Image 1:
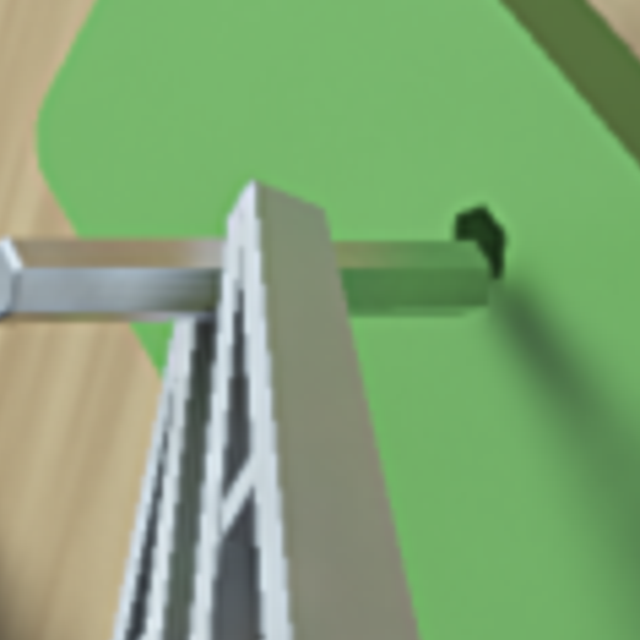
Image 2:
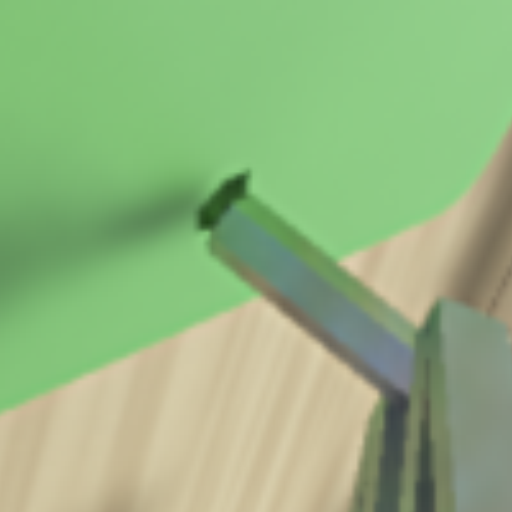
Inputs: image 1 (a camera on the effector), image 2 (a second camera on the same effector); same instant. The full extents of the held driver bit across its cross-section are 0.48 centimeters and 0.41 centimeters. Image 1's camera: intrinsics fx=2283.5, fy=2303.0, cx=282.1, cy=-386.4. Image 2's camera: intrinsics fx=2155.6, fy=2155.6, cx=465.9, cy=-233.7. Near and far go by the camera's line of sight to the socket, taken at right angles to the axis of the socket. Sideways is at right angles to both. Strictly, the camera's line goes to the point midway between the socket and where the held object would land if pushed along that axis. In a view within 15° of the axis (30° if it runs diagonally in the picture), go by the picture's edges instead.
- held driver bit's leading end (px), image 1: [471, 278]
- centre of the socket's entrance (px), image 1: [478, 245]
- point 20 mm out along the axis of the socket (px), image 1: [247, 263]
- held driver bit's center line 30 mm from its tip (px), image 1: [79, 280]
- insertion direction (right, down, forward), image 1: [0.75, 0.13, 0.65]
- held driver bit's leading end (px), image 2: [226, 220]
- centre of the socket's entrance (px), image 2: [223, 202]
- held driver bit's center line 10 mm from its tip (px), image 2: [341, 313]
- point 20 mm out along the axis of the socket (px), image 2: [438, 398]
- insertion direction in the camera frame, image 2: [-0.73, -0.55, 0.41]
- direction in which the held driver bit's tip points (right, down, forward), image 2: [-0.78, -0.53, 0.33]
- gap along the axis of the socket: 0.19 cm
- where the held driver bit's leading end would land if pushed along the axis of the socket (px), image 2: [207, 202]
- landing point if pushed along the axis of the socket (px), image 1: [491, 276]

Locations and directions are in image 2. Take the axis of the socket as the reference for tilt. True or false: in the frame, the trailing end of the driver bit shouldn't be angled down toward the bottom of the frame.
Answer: False

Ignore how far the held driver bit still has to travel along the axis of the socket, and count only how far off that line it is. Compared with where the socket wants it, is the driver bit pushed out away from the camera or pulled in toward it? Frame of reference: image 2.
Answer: Pulled in

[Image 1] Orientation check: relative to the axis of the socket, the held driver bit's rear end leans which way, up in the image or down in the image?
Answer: up

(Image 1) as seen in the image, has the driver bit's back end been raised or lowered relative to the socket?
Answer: it's been raised.
